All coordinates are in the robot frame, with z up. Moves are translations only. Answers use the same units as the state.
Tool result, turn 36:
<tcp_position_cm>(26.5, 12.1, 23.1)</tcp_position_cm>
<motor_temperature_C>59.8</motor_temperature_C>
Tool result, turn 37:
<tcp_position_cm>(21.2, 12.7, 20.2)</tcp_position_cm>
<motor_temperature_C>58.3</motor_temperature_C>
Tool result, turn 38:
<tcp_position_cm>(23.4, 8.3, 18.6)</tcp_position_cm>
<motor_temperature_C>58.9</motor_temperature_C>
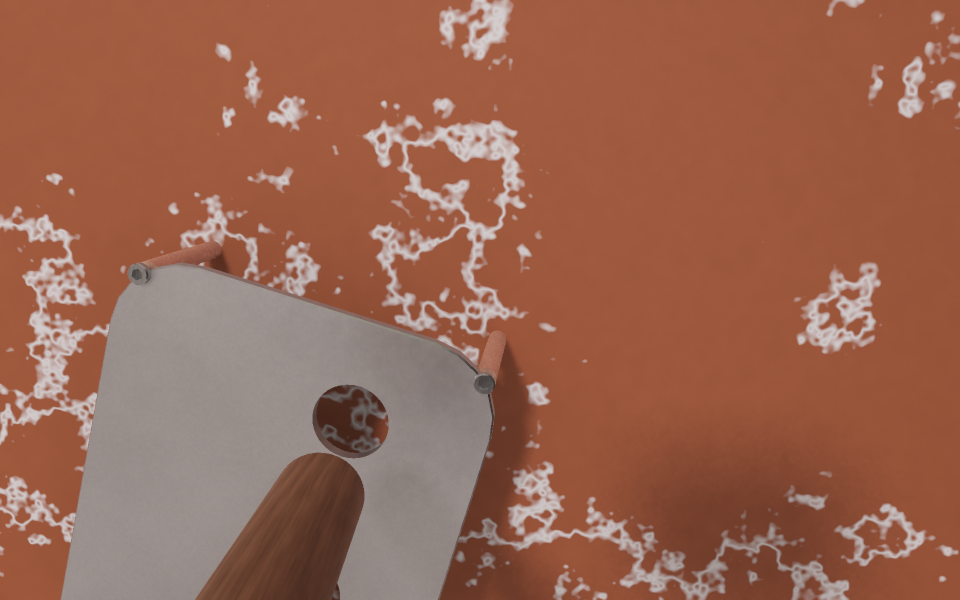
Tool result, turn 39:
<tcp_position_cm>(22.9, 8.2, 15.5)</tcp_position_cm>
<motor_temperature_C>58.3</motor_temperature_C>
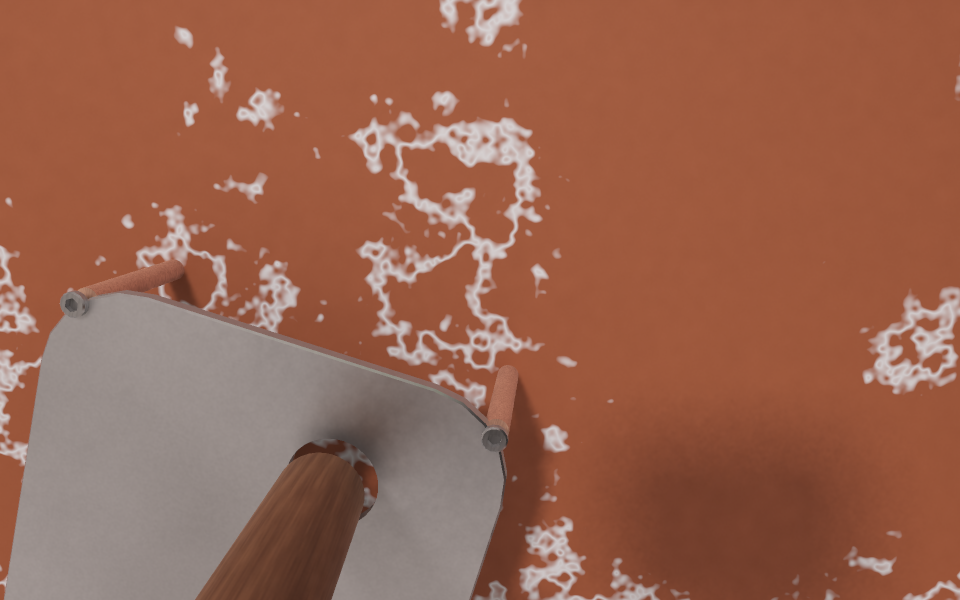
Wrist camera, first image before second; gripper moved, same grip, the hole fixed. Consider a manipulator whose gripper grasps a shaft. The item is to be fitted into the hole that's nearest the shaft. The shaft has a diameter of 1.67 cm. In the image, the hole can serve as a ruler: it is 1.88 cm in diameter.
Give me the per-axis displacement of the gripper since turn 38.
(-0.5, -0.1, -3.1)
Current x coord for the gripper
22.9
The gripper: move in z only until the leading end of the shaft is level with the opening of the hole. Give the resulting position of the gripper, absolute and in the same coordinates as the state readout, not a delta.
(22.9, 8.2, 14.8)
